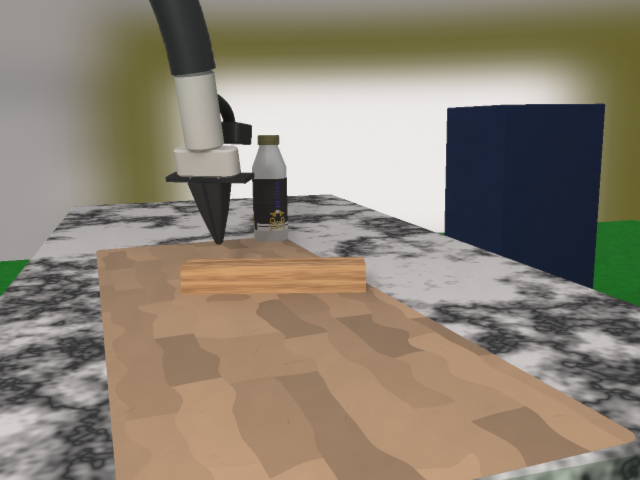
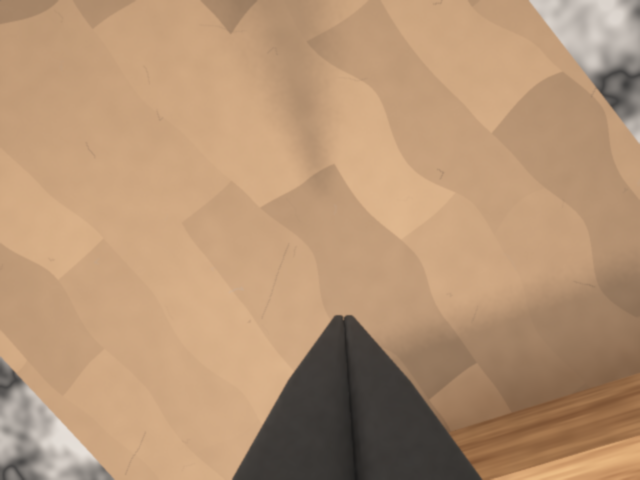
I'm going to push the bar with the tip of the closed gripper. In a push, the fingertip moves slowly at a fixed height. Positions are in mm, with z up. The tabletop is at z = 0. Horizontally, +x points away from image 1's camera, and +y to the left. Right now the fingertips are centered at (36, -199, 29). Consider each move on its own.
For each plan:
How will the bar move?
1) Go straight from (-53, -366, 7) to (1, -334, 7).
It slides, and turns counterclockwise by about 25° (seen from above).
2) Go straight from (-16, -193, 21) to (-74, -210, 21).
It slides, and turns counterclockwise by about 25° (seen from above).
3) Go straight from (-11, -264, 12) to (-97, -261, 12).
It slides, and turns counterclockwise by about 25° (seen from above).
